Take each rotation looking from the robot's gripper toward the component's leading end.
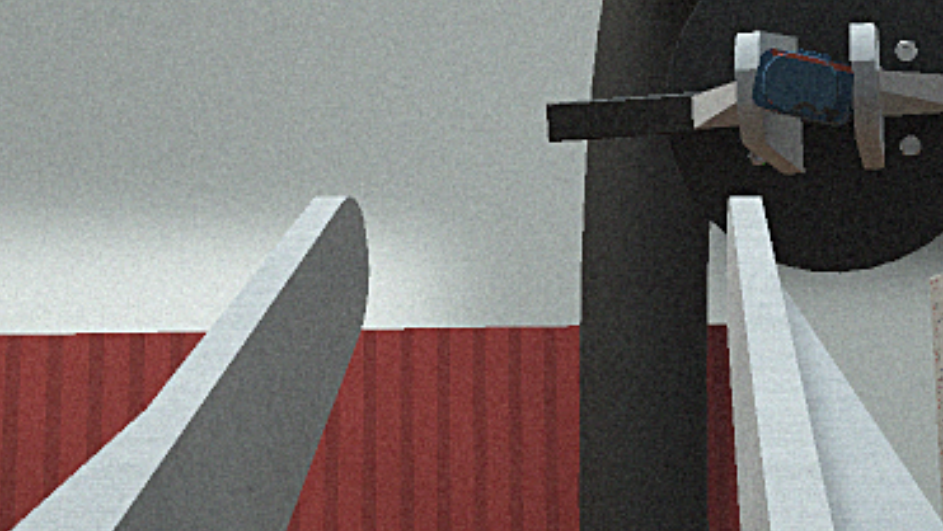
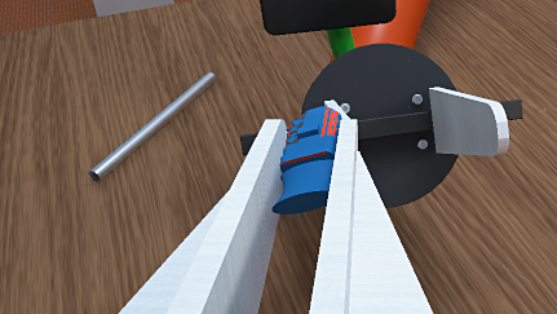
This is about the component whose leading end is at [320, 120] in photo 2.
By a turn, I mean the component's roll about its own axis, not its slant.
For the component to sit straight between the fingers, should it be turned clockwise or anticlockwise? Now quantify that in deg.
clockwise, 16.1 degrees

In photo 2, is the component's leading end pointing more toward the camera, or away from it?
away

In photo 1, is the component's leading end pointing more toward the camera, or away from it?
toward
